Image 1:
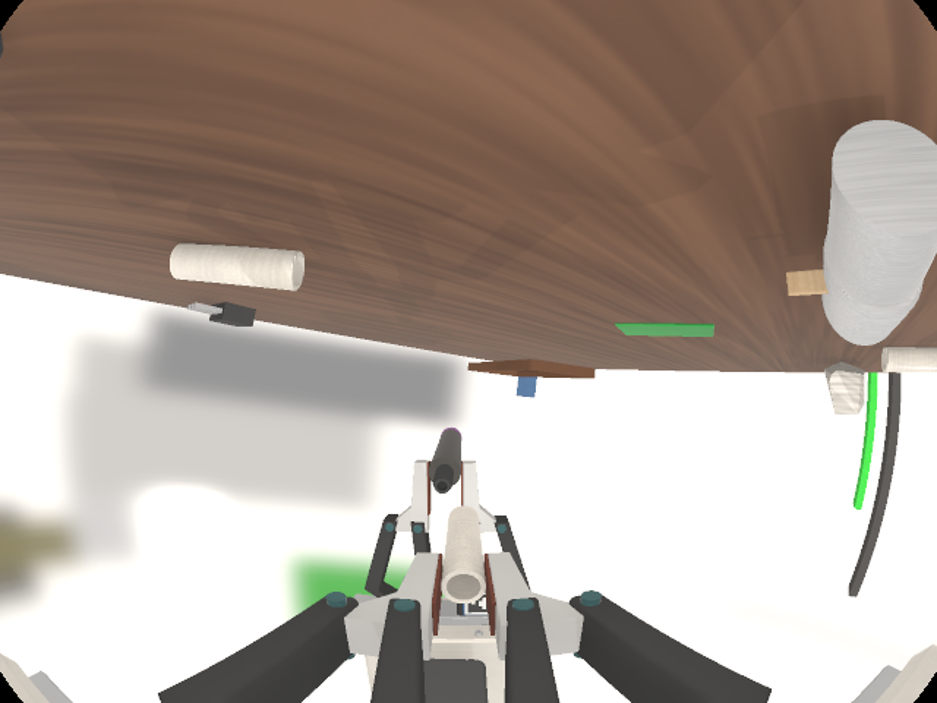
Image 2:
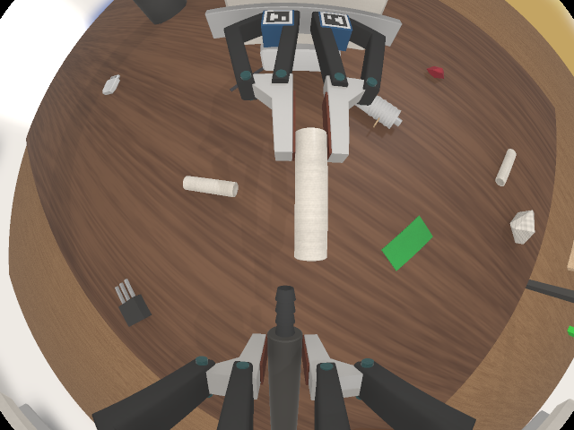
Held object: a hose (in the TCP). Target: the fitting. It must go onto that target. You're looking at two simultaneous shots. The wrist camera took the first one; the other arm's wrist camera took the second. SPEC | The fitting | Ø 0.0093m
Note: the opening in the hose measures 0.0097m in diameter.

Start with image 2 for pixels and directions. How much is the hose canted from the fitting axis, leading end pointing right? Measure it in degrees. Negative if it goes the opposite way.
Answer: 0
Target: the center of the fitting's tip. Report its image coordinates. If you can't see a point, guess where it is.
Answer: (285, 287)
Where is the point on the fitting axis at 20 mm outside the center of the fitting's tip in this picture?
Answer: (286, 243)
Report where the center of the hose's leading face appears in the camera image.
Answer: (310, 257)
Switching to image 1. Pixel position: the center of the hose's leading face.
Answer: (463, 519)
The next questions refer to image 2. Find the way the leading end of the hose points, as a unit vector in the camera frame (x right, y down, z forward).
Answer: [-0.01, 1.00, 0.01]
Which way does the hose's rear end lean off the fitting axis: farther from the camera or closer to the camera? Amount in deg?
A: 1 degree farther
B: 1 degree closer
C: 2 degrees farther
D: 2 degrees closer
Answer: D
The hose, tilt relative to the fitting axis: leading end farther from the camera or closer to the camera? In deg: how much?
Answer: Farther, 2 degrees
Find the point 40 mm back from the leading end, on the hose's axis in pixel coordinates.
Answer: (311, 154)
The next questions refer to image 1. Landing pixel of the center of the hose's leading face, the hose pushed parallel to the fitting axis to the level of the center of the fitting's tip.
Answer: (463, 506)
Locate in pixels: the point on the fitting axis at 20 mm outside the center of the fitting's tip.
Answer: (439, 501)
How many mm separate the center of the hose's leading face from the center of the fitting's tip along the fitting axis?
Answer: 15.6 mm
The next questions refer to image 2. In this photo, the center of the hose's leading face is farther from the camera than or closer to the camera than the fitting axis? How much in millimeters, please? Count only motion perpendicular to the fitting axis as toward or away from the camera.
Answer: Closer, 9.1 mm
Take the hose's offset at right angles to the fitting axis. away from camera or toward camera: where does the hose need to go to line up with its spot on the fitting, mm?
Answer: away from camera, 9.1 mm
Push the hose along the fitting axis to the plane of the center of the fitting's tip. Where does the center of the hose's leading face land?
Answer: (309, 295)
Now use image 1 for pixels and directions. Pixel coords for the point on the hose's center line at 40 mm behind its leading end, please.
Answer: (463, 571)
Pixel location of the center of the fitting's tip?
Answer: (442, 486)
